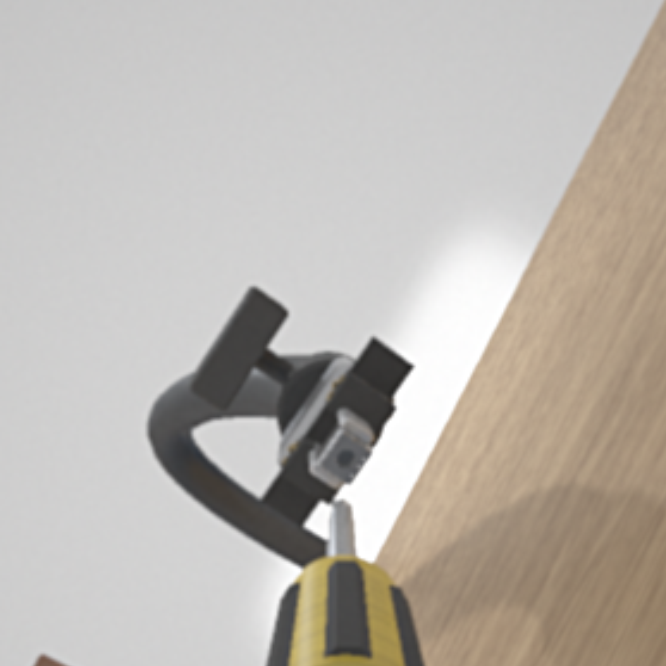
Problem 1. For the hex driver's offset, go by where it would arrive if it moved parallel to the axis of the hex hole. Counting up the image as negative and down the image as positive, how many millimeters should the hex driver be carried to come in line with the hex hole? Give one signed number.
-4.2 mm

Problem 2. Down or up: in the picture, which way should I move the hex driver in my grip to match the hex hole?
up

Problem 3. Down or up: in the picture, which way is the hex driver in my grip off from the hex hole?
down

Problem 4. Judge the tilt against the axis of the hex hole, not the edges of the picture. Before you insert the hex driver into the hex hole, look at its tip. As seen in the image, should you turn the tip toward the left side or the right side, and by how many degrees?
The left side, 3 degrees

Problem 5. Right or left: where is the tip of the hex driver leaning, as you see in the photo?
right

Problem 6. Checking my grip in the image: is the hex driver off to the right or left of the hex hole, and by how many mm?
Left, 4.4 mm

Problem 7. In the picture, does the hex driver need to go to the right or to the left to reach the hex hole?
It needs to go to the right.

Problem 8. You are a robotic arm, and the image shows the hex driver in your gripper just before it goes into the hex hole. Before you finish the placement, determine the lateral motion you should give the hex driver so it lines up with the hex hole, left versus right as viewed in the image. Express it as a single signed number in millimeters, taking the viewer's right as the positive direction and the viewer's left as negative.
+4.4 mm

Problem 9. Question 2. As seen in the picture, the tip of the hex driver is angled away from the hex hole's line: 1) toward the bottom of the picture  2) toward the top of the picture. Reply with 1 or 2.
1
